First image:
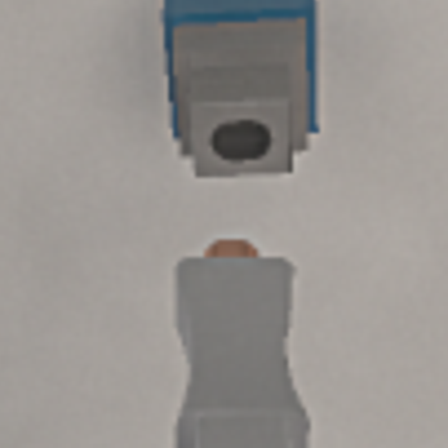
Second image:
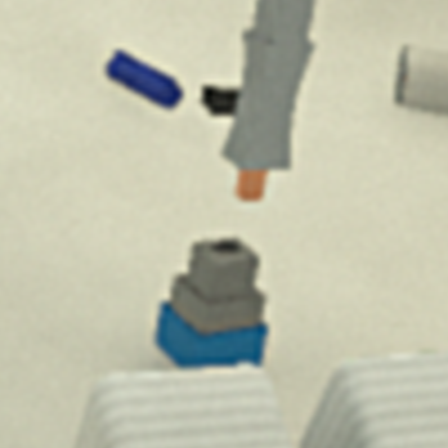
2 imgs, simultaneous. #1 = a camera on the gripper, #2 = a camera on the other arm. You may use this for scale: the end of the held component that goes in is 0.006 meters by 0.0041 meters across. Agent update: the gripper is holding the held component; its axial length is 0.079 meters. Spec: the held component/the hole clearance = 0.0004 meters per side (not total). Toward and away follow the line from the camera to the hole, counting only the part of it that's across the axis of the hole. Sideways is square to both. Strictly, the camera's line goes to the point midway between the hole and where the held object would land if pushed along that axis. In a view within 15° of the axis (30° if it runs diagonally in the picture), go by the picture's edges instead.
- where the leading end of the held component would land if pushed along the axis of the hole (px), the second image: [237, 261]
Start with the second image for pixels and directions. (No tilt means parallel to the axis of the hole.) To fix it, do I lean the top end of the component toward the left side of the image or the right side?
Left side
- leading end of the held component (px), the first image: [231, 255]
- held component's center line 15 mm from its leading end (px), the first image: [235, 338]
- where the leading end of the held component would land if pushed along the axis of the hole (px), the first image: [232, 187]
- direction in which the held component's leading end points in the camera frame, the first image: [0.00, -0.70, 0.72]
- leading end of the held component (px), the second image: [248, 197]
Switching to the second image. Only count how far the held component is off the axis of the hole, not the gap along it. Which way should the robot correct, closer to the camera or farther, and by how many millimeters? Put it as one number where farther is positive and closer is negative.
+5.3 mm
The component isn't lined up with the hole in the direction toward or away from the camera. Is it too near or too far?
Too near
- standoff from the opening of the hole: 14.0 mm
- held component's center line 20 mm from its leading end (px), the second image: [267, 100]
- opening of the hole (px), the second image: [226, 247]
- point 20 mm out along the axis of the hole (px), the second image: [242, 156]
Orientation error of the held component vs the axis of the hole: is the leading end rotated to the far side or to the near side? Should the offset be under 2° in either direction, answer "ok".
ok
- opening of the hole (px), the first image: [241, 141]
